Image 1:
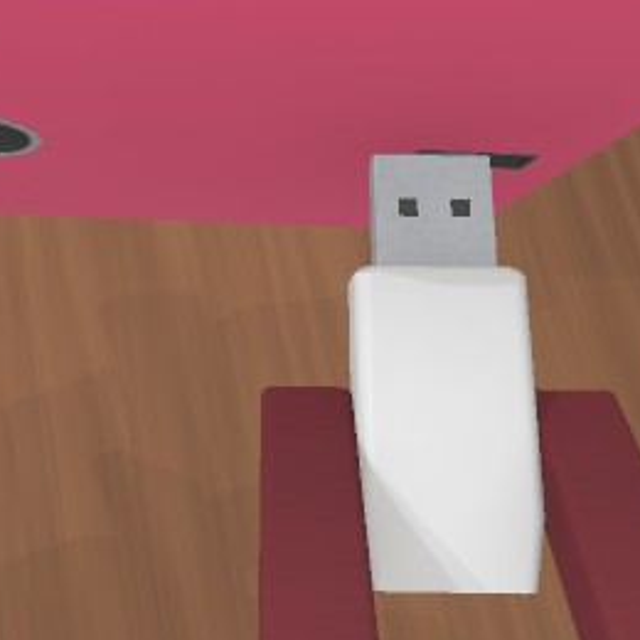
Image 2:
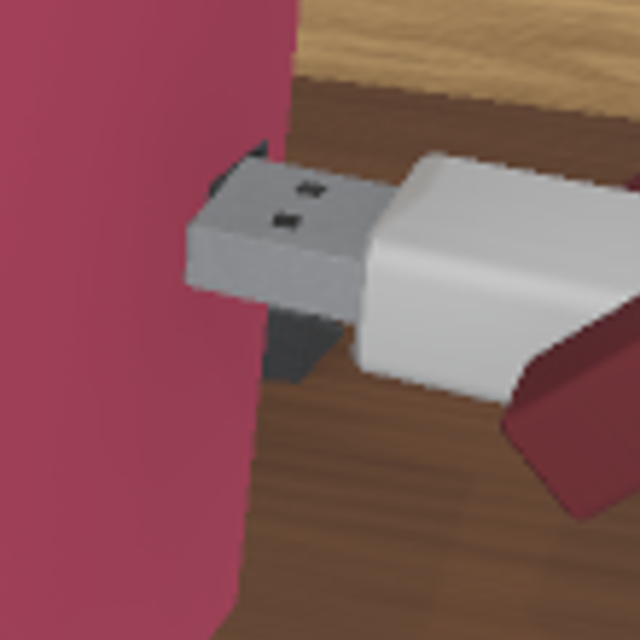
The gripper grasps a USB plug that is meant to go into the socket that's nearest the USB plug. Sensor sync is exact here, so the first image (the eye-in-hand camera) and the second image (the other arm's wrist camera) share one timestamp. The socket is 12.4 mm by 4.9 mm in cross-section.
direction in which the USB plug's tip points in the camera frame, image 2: [-0.91, -0.15, 0.39]
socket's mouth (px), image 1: (471, 159)
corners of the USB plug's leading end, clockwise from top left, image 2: (245, 154), (242, 213), (182, 286), (185, 224)
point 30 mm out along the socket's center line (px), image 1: (492, 464)
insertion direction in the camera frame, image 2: [-0.91, -0.15, 0.39]
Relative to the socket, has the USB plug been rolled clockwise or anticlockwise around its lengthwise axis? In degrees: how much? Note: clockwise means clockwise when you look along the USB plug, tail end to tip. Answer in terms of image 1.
7 deg anticlockwise
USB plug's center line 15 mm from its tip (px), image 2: (434, 265)
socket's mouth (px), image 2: (235, 198)
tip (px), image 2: (215, 218)
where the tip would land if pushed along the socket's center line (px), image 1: (427, 157)
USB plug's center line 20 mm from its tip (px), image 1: (437, 355)
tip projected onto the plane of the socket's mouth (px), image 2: (212, 218)
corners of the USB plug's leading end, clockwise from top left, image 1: (373, 152), (490, 153), (480, 165), (368, 164)
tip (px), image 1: (428, 159)
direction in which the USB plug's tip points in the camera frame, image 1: [0.01, -0.94, 0.34]
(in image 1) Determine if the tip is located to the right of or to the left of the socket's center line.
left
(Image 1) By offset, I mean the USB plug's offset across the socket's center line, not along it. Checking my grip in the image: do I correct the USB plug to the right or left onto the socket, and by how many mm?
Right, 4.5 mm
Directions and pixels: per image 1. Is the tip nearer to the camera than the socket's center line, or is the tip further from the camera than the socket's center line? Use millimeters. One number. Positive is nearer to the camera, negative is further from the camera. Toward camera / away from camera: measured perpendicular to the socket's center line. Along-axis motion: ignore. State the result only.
1.5
